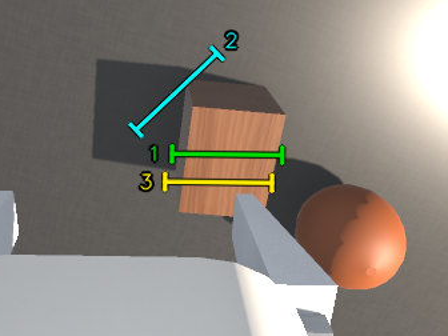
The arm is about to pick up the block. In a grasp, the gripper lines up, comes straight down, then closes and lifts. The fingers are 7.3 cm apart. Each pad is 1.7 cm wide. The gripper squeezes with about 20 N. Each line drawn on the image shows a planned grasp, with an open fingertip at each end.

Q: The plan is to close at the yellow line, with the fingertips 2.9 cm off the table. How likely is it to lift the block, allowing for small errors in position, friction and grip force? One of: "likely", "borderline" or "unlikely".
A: likely
